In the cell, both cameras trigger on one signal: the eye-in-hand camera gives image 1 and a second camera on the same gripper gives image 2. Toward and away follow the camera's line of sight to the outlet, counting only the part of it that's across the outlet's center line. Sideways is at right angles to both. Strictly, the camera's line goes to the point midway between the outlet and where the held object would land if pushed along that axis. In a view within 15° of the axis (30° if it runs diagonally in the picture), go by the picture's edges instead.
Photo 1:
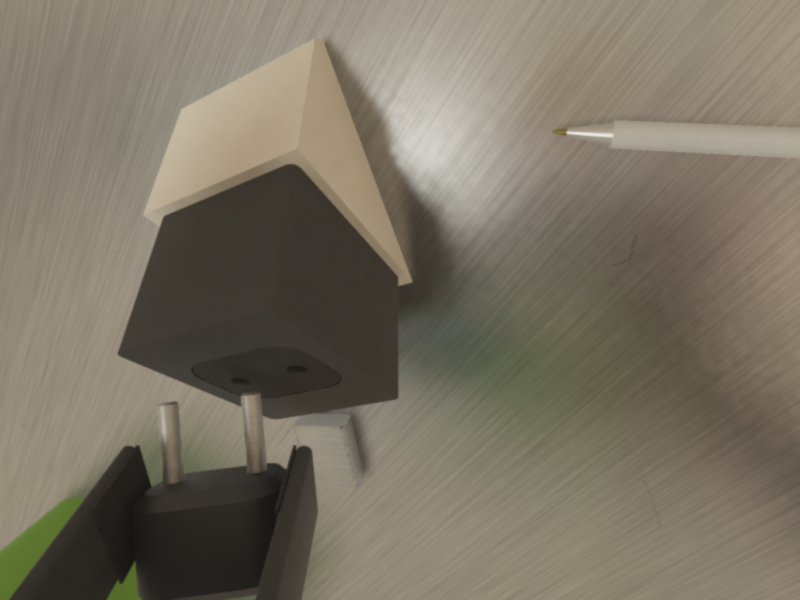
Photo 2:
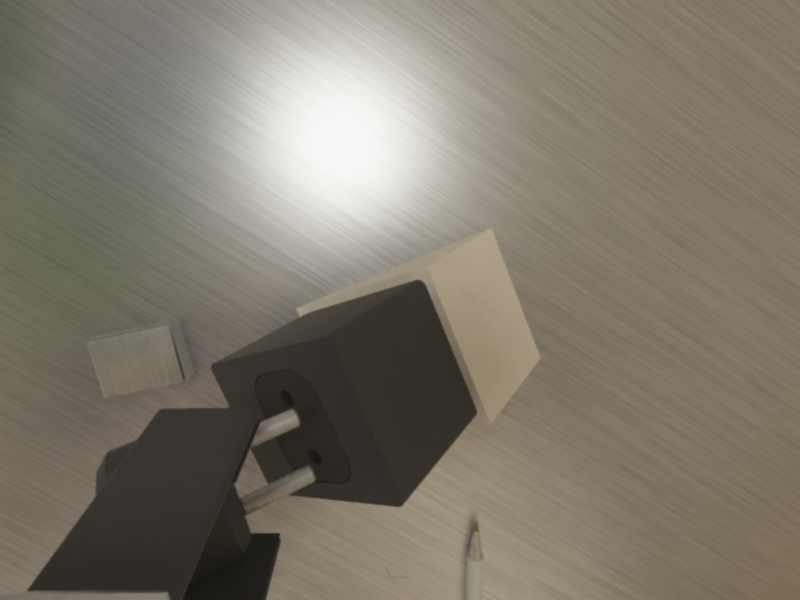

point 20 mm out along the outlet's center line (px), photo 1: (256, 451)
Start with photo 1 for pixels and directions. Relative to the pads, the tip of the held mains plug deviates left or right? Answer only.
left
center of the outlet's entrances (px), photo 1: (268, 375)
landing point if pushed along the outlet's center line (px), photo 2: (335, 420)
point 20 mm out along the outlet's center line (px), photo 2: (244, 472)
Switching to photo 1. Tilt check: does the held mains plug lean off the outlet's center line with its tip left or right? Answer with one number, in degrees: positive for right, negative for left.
-15
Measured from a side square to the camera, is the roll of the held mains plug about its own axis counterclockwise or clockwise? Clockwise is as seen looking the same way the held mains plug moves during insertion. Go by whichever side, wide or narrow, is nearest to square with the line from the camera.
counterclockwise
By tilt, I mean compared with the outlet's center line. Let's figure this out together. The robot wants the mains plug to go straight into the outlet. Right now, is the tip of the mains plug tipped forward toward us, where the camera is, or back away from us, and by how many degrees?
Forward toward us, 23 degrees.
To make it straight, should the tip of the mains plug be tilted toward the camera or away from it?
The tip should be tilted 23° away from the camera.
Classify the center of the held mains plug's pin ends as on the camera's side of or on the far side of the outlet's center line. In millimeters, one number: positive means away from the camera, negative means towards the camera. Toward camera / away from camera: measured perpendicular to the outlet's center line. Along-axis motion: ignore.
-10
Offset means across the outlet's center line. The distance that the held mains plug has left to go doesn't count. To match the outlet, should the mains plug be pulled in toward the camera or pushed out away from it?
Pushed out
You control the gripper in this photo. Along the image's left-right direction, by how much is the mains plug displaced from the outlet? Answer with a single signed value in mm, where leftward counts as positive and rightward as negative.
+13 mm
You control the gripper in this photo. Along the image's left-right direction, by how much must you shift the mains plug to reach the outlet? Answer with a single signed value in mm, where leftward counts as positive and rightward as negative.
-13 mm
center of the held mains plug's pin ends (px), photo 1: (209, 397)
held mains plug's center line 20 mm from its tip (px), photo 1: (216, 485)
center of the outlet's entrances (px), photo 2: (300, 428)
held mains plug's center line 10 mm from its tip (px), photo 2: (265, 464)
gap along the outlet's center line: 11 mm
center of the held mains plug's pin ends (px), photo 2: (305, 445)
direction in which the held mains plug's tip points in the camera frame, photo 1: [-0.12, -0.99, 0.08]
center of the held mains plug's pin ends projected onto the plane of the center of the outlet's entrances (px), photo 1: (218, 354)
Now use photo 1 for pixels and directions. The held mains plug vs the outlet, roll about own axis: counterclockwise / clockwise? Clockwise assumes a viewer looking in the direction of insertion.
clockwise
